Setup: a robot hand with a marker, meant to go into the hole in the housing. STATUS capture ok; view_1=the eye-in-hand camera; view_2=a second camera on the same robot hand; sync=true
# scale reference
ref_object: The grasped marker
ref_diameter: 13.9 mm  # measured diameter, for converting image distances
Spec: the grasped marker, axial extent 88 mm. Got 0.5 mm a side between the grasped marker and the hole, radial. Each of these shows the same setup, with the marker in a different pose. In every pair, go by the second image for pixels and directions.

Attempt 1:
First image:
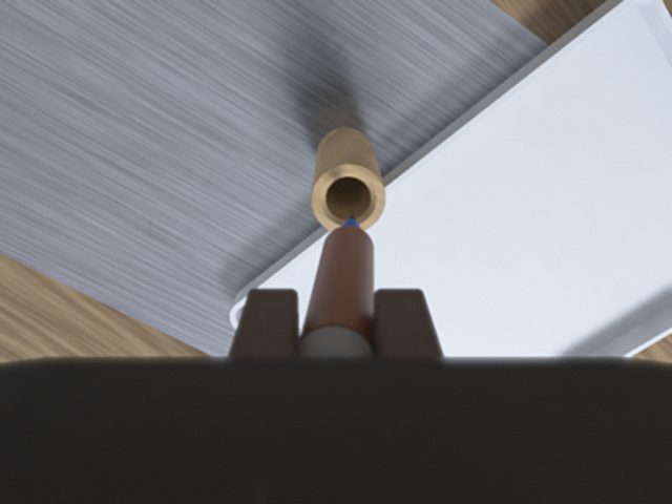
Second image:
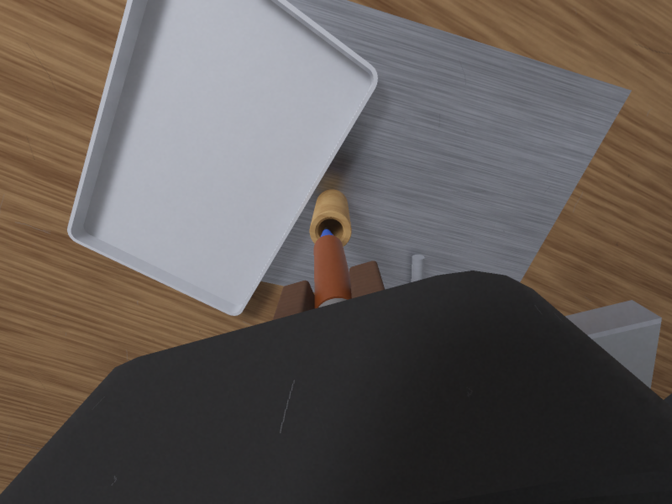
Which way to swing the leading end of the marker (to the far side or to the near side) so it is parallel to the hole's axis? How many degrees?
0°
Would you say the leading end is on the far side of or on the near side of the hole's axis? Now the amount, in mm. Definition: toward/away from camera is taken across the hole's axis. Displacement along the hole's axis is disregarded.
Near side, 3.5 mm
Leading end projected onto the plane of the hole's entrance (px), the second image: [326, 225]
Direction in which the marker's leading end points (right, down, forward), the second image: [-0.08, -0.42, 0.91]

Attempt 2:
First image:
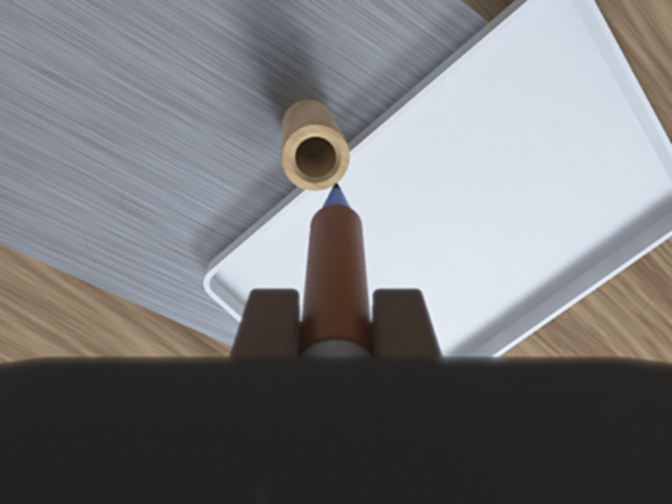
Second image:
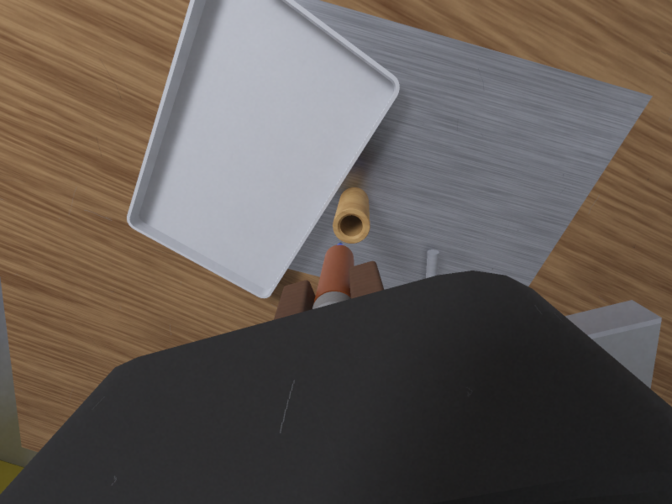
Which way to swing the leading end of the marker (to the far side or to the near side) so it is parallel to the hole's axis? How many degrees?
Near side, 9°
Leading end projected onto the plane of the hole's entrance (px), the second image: [343, 226]
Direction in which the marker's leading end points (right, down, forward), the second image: [0.04, -0.29, 0.96]

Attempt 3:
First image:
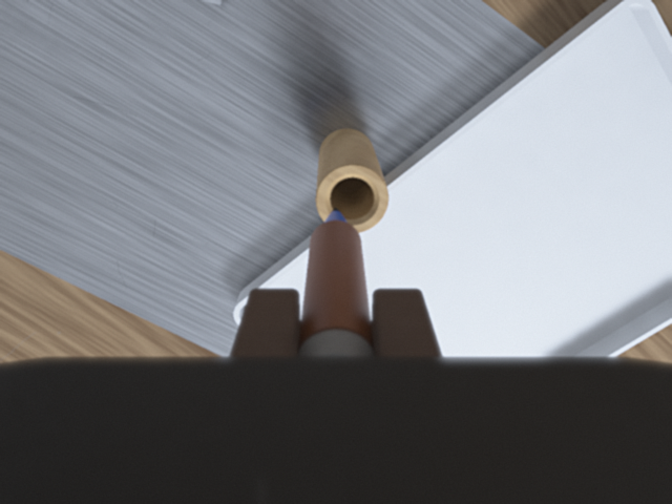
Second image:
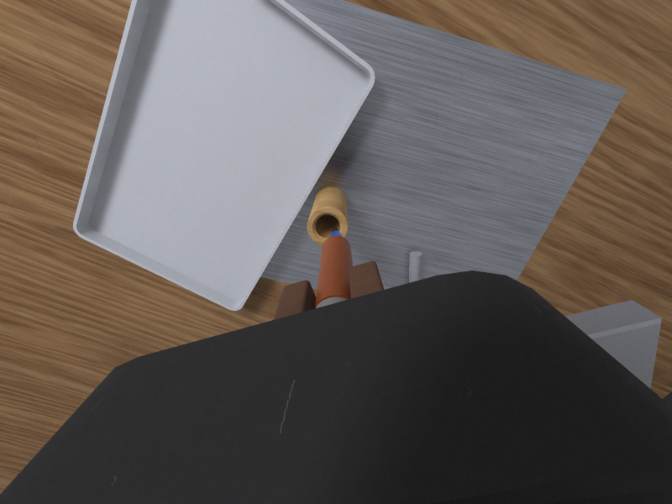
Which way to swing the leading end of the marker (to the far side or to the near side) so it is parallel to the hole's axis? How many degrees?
0°
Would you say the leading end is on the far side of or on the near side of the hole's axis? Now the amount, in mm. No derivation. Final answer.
Near side, 2.2 mm
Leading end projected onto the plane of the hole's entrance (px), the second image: [336, 224]
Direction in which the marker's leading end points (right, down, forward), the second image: [0.00, -0.40, 0.91]

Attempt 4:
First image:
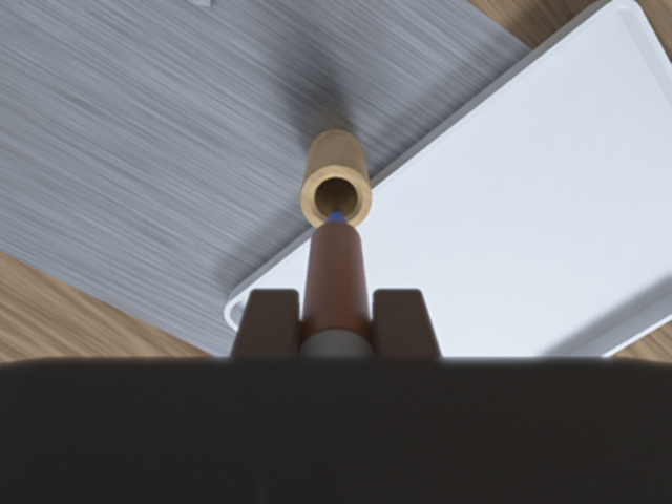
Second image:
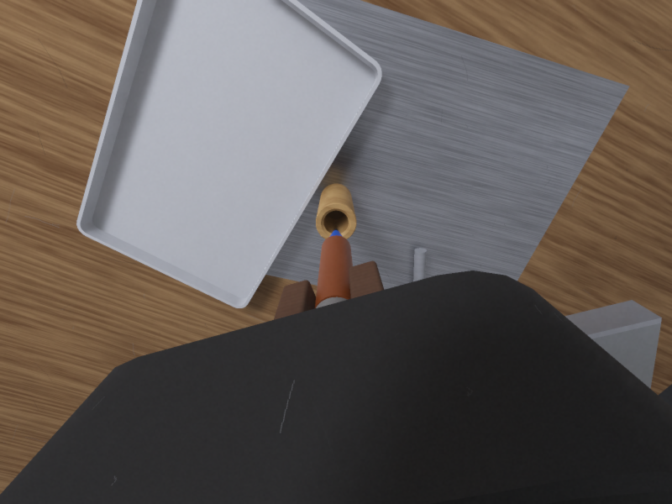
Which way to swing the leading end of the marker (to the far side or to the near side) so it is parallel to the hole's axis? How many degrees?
0°
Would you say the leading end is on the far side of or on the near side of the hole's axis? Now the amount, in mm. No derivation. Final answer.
0.0 mm
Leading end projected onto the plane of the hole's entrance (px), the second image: [336, 223]
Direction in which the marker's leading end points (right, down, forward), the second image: [0.00, -0.41, 0.91]

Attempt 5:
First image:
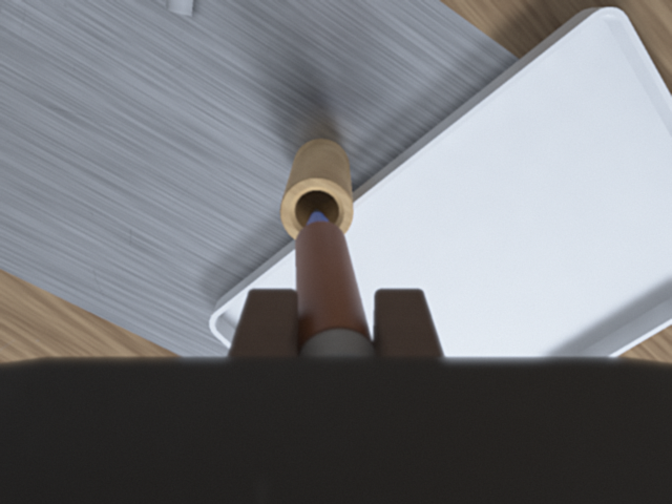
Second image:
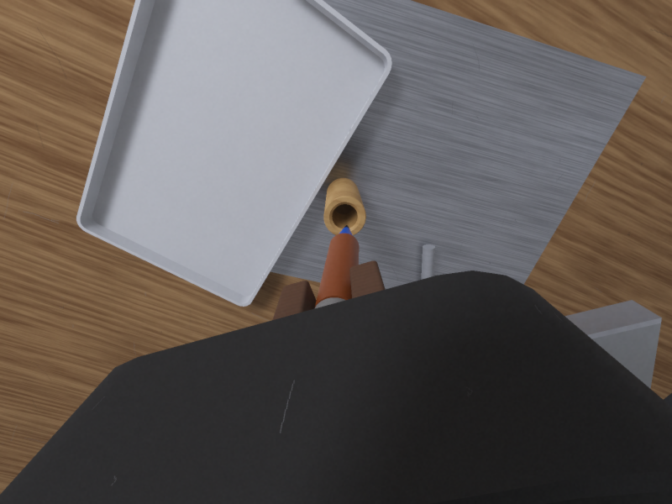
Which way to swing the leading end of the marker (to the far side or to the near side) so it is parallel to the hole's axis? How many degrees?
Far side, 1°
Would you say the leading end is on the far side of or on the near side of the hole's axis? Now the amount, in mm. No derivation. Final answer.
Far side, 3.1 mm
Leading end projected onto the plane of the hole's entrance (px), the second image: [346, 222]
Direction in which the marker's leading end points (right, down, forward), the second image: [0.08, -0.43, 0.90]

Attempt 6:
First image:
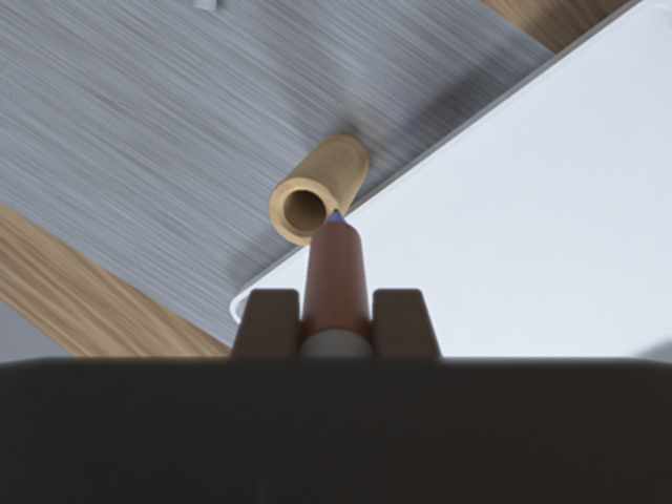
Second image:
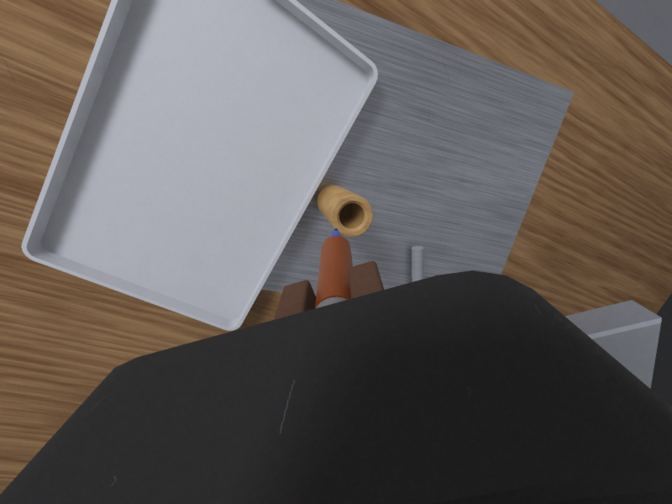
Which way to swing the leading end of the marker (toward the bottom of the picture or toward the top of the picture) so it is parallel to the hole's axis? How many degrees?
Down, 6°
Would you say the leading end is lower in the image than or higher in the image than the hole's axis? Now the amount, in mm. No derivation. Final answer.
Lower, 6.3 mm
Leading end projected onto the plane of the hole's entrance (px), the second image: [335, 228]
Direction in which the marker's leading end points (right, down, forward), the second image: [0.00, -0.41, 0.91]
